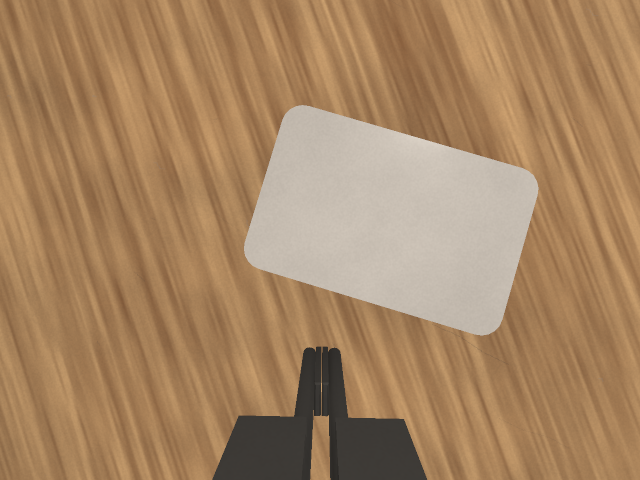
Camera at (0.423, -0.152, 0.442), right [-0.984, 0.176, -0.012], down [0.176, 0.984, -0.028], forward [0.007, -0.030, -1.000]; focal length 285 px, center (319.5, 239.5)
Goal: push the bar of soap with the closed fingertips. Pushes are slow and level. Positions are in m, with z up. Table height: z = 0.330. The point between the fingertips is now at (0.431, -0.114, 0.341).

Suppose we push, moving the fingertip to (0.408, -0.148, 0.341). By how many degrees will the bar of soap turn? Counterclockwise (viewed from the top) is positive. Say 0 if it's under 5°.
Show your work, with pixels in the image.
The push goes from (321, 359) to (368, 251).
In the image, it goes mostly up.
The center of mass is at (382, 222).
The push's line passes through the center of mass.
Pushing up, through the center of mass, slides it with almost no turn.
Answer: 0

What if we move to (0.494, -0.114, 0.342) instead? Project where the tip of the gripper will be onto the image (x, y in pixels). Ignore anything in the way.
(141, 392)
